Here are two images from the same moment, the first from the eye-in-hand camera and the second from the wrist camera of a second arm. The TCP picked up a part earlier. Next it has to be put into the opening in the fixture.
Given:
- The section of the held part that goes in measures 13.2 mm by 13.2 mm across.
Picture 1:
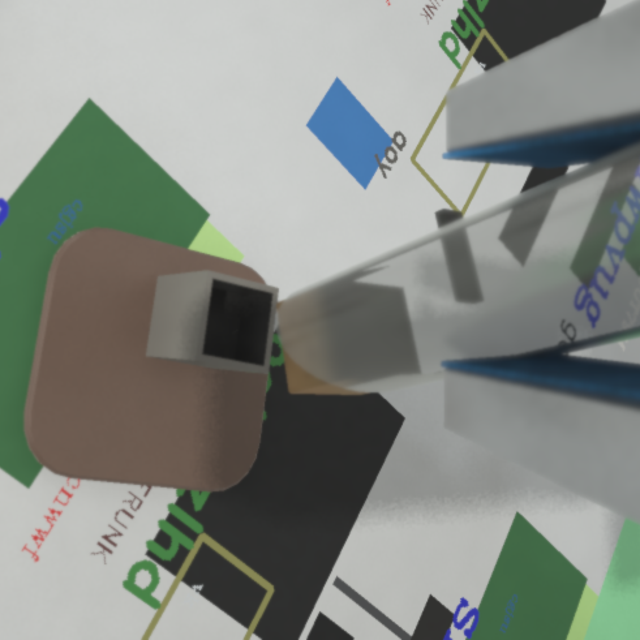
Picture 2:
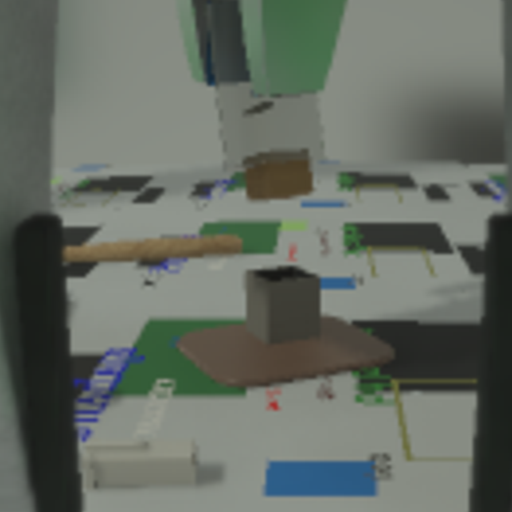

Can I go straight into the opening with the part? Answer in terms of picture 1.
No. Tilt the part's back end 14.7° toward the bottom of the picture and 2.1° to the near side, pivoting on its leading end. Twist it 6.7° clockwise, as seen from its back end. Move the part 4.1 mm toward the top of the picture and 2.7 mm to the far side. Then slide it straight in.
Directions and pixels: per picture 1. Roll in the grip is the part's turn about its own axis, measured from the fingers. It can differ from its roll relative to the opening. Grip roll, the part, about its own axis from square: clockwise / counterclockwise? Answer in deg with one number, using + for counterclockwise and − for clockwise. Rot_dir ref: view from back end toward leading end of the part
-6.2
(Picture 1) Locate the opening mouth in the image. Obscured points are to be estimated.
(238, 322)
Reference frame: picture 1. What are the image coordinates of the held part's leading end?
(315, 350)
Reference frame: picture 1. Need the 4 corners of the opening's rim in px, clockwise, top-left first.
(212, 278), (273, 293), (264, 366), (202, 354)
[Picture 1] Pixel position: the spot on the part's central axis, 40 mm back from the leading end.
(593, 262)
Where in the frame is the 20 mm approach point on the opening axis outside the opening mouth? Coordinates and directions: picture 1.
(317, 322)
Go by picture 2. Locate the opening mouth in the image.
(281, 273)
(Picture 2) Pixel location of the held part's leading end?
(280, 197)
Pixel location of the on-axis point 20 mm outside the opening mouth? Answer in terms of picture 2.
(280, 203)
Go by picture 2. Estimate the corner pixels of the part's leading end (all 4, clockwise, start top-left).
(249, 202), (272, 196), (312, 193), (288, 198)
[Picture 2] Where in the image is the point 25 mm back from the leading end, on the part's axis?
(269, 107)
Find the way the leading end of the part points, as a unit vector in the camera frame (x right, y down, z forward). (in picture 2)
[0.12, 0.98, 0.17]
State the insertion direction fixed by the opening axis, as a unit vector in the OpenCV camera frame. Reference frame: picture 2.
[0.01, 0.92, 0.39]
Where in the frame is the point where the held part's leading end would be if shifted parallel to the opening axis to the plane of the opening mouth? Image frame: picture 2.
(281, 278)
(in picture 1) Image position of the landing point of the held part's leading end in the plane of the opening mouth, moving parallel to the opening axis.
(225, 345)
